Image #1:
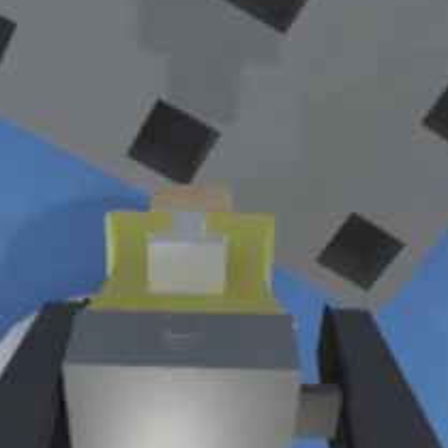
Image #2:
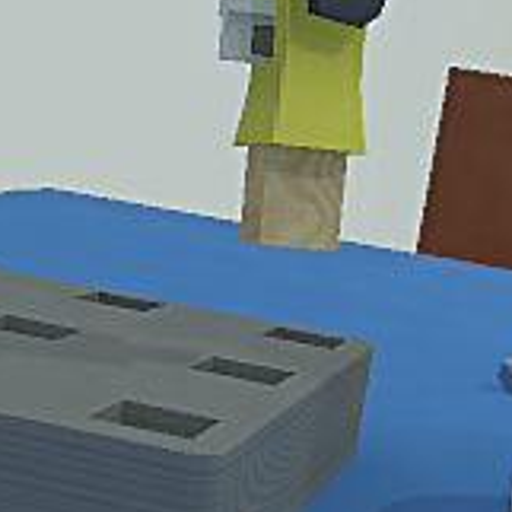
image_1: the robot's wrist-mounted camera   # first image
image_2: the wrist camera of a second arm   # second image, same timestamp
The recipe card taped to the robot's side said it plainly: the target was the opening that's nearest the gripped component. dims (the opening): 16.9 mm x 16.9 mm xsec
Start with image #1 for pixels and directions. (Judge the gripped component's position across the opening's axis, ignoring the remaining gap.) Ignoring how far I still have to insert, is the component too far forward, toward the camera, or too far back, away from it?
It's too far back.
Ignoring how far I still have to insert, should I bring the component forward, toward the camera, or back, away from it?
I should bring it forward.
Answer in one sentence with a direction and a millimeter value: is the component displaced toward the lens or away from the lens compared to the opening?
It is displaced 4.8 mm away from the lens.
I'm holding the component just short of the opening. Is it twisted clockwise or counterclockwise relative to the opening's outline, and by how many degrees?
Counterclockwise, 28.3 degrees.
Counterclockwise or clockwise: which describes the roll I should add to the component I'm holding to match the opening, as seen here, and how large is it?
Clockwise, 28.3°.
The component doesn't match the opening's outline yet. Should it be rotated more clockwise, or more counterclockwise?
It should be rotated more clockwise.
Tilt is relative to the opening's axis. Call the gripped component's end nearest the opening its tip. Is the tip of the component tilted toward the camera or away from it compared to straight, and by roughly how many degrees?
Away from the camera, 3.5°
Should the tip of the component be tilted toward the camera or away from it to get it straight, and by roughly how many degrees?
Toward the camera, 3.5°
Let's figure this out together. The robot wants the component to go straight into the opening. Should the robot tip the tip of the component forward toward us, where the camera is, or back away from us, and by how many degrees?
Forward toward us, 3.5 degrees.
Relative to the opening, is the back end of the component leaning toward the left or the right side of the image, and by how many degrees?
Toward the right side, 4.1 degrees
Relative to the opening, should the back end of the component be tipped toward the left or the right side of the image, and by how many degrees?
Toward the left side, 4.1 degrees
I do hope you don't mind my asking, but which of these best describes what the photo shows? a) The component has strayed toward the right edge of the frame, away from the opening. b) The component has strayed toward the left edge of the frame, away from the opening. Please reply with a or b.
a
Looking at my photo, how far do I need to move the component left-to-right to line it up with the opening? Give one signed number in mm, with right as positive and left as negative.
-8.7 mm
